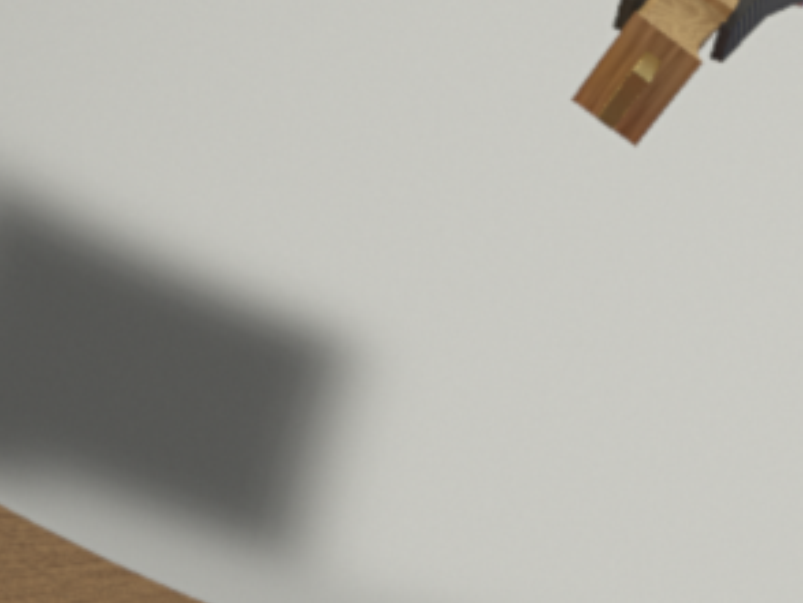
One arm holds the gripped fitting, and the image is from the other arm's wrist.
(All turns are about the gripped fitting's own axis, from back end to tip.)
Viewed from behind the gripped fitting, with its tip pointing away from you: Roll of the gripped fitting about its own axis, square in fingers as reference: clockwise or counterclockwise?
Counterclockwise
